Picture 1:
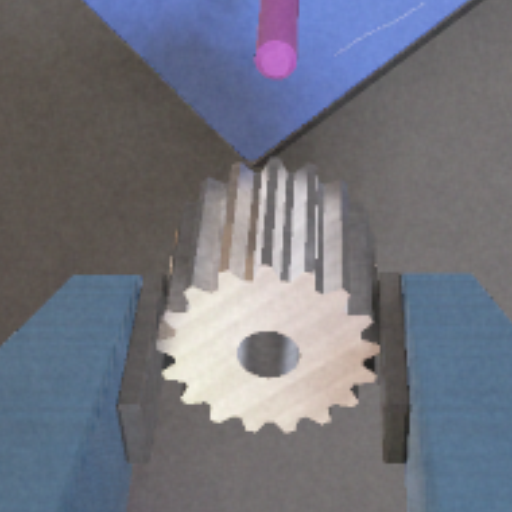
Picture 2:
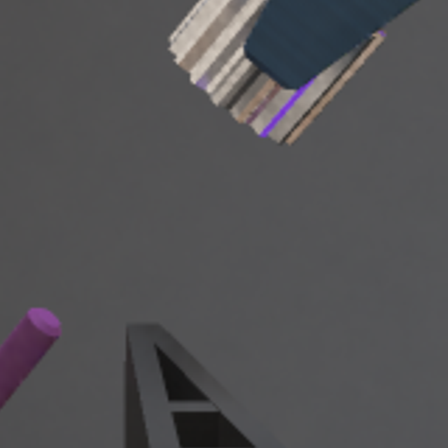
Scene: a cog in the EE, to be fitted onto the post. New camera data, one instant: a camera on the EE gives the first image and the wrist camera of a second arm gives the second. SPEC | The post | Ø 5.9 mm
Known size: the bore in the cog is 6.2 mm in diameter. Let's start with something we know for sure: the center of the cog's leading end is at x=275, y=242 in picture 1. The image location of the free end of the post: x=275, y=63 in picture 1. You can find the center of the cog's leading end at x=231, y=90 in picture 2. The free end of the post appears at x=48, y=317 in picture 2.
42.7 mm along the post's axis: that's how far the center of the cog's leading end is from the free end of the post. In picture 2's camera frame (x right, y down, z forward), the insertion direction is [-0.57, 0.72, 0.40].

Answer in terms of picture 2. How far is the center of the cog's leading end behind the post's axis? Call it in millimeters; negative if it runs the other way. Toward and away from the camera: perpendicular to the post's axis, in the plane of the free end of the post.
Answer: 1.2

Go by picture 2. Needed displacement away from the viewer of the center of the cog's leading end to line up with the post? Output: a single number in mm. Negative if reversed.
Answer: -1.2
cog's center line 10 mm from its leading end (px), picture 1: x=271, y=300
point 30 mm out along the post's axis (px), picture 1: x=268, y=179
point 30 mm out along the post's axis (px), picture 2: x=172, y=162
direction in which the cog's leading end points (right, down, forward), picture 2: [-0.58, 0.70, 0.41]
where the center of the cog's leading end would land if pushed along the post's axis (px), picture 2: x=51, y=315
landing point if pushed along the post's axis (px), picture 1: x=284, y=64

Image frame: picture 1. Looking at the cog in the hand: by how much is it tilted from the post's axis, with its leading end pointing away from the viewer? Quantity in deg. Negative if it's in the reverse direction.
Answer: -1
